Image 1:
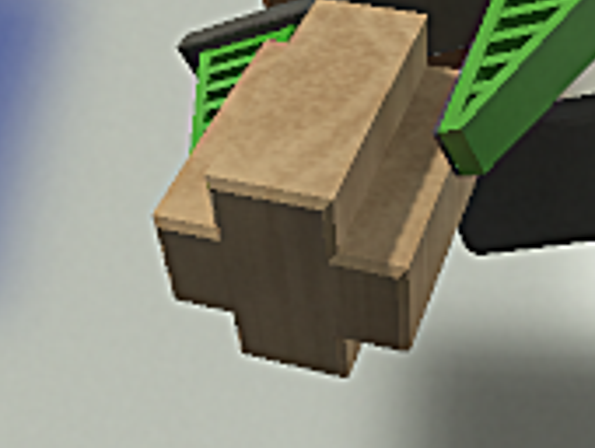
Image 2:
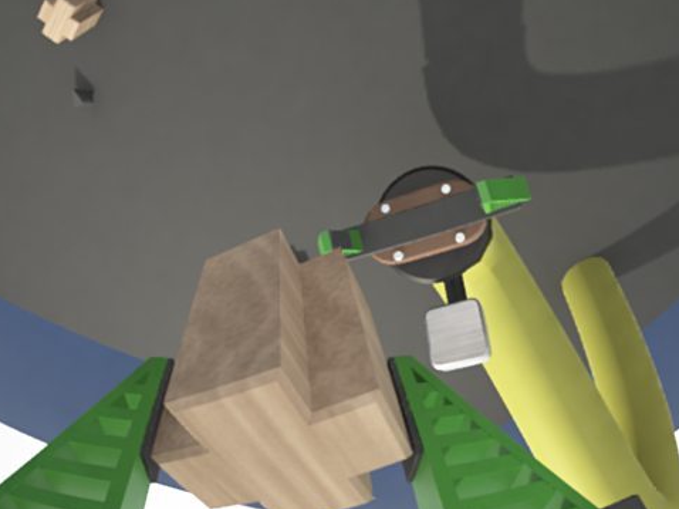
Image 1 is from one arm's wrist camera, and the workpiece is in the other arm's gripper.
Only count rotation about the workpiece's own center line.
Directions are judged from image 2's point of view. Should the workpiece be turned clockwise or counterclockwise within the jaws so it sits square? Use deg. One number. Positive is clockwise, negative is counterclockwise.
26

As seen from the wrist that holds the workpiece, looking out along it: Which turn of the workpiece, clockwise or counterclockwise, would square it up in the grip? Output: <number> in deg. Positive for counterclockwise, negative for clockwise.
-26
